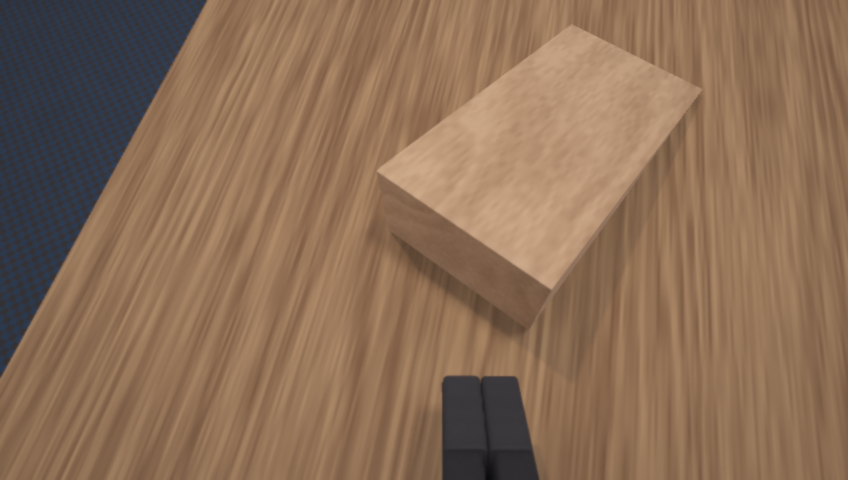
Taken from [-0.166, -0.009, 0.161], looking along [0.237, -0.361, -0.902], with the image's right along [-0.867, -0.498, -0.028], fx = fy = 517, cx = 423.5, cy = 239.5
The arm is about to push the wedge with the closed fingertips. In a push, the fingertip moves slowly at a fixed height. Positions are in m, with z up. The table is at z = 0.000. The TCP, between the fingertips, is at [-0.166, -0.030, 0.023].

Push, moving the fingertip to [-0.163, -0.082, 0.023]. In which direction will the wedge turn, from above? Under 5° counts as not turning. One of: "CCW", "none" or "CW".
CCW

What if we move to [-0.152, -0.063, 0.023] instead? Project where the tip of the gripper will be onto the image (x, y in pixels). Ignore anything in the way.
[487, 276]

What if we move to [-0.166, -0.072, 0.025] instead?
[549, 268]

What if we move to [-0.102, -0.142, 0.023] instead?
[463, 35]

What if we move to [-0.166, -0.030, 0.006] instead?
[475, 414]

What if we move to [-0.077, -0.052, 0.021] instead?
[258, 198]

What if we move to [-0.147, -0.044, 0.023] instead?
[442, 324]

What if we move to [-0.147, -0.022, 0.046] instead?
[391, 378]
